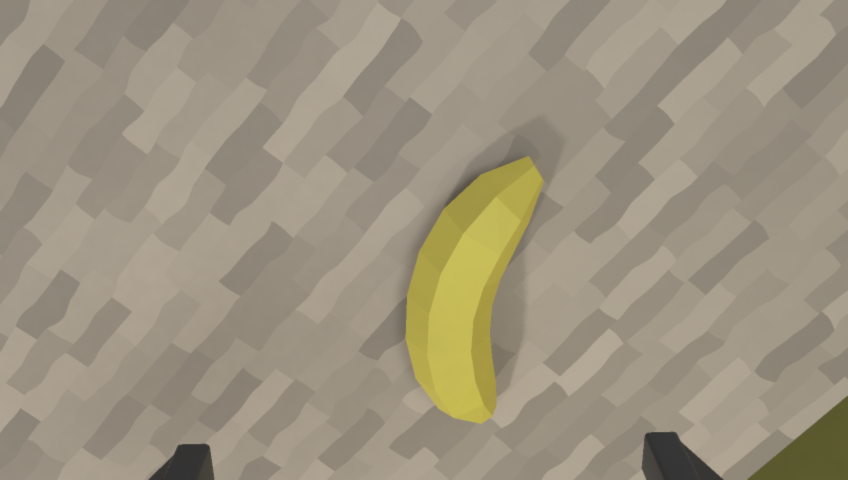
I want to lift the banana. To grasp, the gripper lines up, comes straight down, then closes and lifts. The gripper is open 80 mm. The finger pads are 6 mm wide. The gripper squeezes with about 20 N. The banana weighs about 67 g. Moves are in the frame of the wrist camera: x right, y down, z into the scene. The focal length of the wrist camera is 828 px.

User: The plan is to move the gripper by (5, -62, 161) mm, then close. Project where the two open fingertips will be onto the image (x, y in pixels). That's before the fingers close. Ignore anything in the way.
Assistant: (334, 186) and (544, 180)

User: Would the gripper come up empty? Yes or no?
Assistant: Yes

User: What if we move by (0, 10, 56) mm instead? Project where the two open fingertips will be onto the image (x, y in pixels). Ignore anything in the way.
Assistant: (269, 441) and (584, 433)

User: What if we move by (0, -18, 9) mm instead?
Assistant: (224, 360) and (630, 350)
